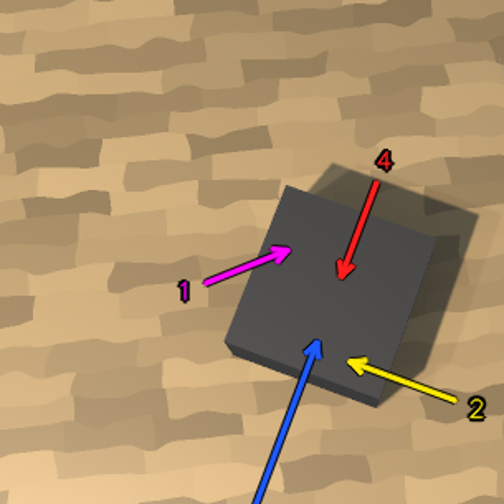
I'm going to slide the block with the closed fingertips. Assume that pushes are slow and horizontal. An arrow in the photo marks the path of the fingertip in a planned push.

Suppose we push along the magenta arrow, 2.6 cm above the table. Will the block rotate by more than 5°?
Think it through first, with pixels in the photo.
The push goes from (206, 283) to (287, 250).
In the photo, it goes mostly right.
The center of mass is at (332, 298). Projected to the push's height, it's at (331, 293).
The push's line passes above the center of mass.
Pushing right, above the center of mass, turns it clockwise.
Answer: Yes.
